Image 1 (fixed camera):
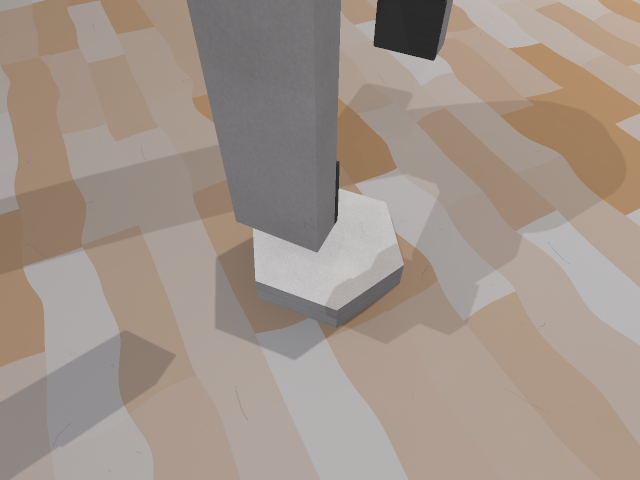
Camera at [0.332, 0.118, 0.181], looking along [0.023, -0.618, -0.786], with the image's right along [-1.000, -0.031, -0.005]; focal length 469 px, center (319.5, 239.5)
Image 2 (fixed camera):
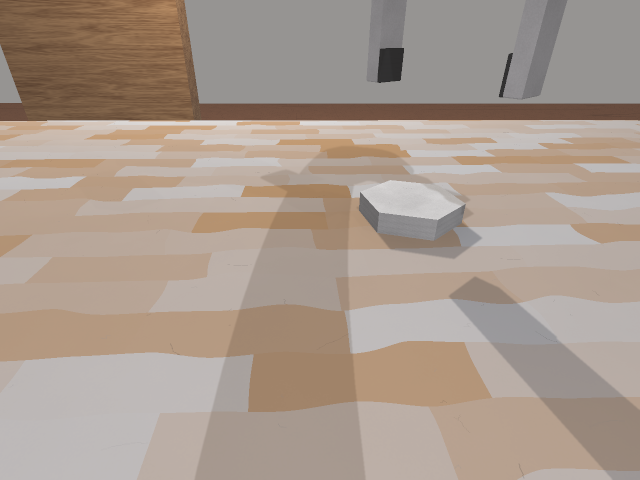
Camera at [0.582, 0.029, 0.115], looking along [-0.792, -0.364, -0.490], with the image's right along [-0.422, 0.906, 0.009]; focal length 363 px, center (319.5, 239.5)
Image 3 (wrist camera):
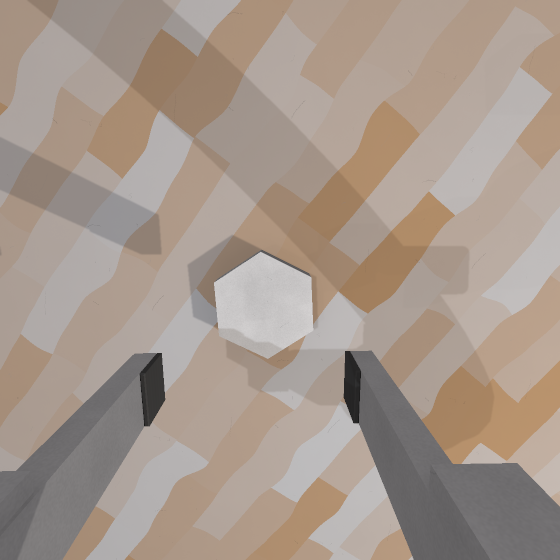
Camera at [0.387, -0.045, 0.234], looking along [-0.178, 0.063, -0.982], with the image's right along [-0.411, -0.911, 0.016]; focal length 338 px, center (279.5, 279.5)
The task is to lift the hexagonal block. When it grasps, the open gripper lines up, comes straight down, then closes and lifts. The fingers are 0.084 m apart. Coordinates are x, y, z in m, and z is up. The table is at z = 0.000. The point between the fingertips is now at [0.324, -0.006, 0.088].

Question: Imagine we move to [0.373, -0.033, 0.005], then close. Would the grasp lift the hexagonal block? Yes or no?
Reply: No
